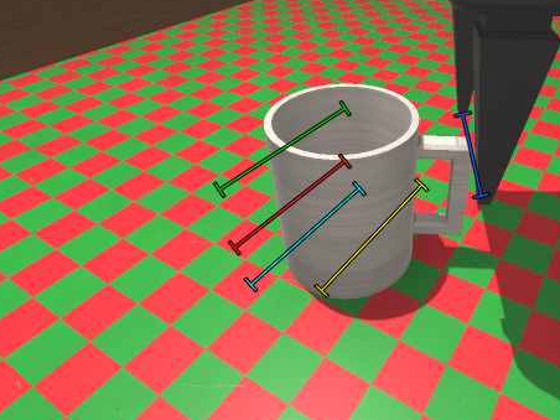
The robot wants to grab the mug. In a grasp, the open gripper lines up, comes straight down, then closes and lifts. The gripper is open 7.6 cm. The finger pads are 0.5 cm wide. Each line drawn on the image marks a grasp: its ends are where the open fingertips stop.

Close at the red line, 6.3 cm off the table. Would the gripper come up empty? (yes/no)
no
